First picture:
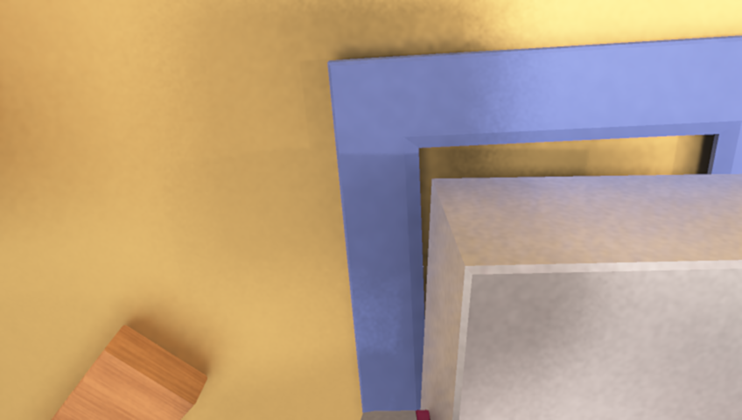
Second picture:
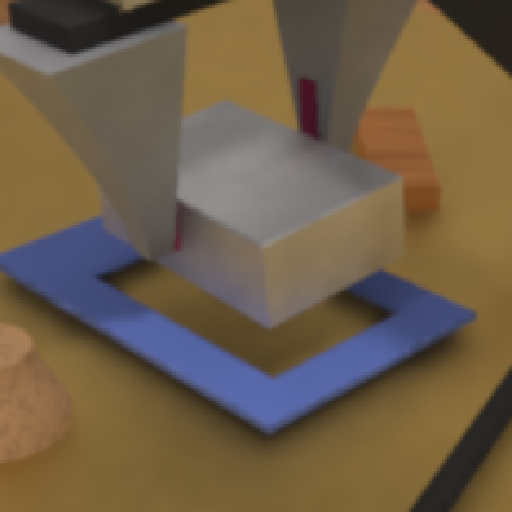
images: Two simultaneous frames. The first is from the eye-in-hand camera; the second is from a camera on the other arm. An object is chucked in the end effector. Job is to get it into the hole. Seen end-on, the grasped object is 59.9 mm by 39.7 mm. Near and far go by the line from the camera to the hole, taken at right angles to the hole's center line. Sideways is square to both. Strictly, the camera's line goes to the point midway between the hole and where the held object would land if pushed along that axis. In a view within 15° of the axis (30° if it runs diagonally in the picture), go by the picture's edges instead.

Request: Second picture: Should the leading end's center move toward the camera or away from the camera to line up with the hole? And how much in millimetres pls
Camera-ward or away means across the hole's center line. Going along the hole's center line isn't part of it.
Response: toward, 1 mm
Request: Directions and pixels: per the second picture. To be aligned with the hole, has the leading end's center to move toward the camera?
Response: yes
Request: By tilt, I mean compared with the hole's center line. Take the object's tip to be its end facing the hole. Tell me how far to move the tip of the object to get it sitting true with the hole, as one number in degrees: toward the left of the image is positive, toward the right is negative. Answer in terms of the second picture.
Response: 5°
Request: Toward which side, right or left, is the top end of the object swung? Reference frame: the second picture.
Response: left
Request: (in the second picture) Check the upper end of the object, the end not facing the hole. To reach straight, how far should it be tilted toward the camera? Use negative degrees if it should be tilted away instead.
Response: -4°
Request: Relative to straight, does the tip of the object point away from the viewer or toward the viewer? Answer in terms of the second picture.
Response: away
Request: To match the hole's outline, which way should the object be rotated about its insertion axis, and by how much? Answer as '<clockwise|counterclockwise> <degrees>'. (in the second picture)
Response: counterclockwise 4
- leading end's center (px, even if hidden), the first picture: (562, 373)
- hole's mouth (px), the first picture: (552, 325)
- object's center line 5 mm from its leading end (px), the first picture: (575, 399)
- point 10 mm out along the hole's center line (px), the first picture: (569, 367)
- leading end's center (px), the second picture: (249, 244)
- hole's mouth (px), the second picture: (242, 290)
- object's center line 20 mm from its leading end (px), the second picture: (242, 167)
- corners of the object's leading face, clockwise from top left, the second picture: (107, 231), (232, 174), (401, 257), (269, 329)
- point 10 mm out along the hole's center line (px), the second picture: (243, 252)
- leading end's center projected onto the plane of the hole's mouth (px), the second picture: (248, 288)
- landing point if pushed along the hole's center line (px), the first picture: (543, 323)
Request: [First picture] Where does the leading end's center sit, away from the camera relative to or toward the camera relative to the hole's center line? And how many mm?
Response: toward, 1 mm
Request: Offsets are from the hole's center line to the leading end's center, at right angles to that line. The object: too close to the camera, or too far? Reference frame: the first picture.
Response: Too close
